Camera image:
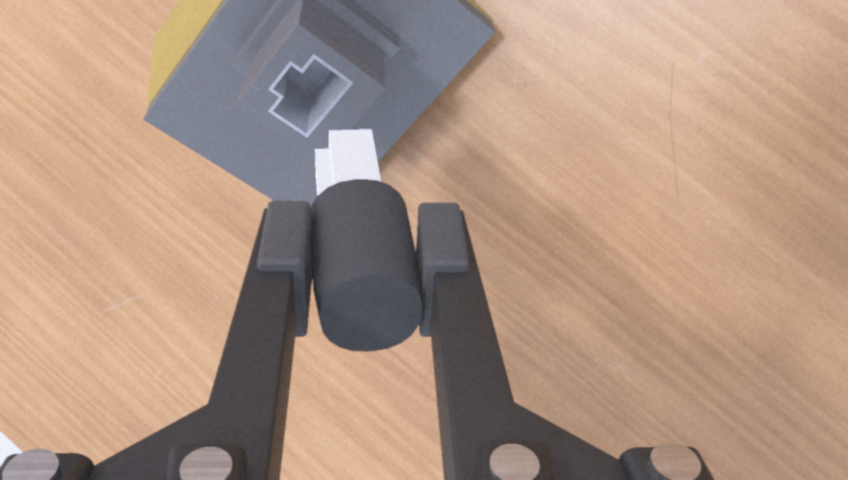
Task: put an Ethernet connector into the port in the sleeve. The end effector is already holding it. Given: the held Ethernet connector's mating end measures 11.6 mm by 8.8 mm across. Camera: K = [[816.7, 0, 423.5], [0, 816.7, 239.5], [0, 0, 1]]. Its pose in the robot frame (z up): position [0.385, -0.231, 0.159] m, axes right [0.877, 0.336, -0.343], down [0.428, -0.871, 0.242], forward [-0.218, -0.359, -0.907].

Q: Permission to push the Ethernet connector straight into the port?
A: No. Tilt the Ethernet connector's rear end 6° left and 4° toward the camera, pivoting on its leading end. Twist it 37° clockwise, as seen from its rear end. Shift the Ethernet connector 7.2 mm left and 5.4 mm toward the camera. Then slide it straight in.

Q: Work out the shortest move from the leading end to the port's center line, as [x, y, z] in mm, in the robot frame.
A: [-6.9, 3.6, 4.6]

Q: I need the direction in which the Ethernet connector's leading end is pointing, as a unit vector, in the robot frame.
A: [-0.56, 0.24, -0.79]

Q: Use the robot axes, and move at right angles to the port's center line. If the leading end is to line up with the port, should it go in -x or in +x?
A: -x

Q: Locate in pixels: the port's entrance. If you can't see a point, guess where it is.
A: (310, 97)

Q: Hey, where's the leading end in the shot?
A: (350, 160)

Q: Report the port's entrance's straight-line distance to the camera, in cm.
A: 13.8 cm

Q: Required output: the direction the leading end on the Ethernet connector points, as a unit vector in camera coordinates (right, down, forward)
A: [-0.14, -0.64, 0.76]

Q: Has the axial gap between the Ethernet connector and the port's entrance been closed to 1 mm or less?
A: No

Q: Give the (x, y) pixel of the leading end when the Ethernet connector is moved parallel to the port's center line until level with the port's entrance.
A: (351, 130)
